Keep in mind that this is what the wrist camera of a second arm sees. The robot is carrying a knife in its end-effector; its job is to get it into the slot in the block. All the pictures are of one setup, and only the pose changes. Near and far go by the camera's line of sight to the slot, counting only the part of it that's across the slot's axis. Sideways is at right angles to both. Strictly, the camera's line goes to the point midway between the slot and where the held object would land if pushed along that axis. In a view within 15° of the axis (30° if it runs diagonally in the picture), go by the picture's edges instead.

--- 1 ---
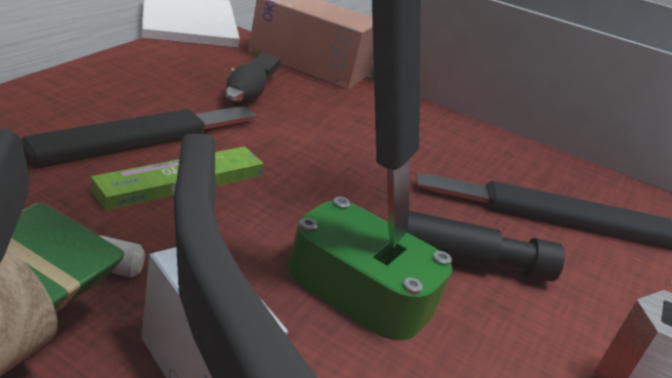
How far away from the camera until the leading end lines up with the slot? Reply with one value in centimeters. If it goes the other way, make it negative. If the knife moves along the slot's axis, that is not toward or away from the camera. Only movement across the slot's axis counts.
-0.26
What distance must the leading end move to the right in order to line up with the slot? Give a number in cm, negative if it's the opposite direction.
-0.14
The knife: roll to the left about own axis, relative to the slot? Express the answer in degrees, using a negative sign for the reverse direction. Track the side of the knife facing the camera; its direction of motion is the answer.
-3
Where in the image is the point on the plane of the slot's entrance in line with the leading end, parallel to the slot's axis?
(395, 249)
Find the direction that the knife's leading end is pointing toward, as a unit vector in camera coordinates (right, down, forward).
[0.13, 0.85, 0.52]

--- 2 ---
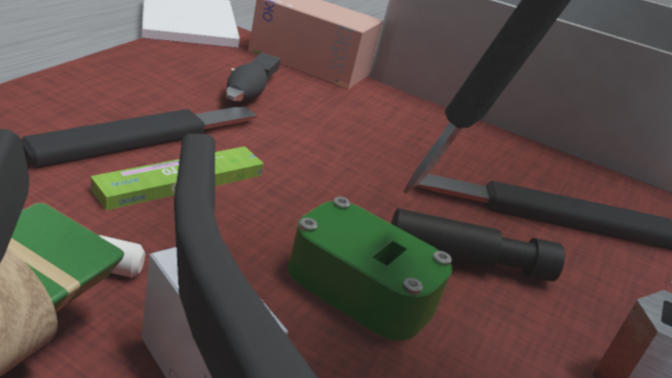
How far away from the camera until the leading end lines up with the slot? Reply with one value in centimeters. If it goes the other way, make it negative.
-1.15
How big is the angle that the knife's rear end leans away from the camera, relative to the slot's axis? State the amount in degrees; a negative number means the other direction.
-6
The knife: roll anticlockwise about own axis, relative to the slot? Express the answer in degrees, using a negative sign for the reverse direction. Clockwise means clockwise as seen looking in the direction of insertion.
0
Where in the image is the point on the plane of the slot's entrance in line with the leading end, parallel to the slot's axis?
(395, 234)
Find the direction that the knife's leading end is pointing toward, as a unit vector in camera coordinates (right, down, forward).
[-0.33, 0.69, 0.64]
